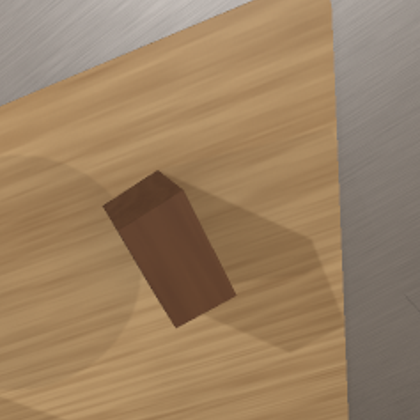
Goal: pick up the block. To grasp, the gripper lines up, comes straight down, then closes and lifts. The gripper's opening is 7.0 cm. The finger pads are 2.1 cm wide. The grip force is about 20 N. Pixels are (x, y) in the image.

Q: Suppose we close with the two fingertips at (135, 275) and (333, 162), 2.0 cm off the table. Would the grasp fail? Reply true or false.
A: false
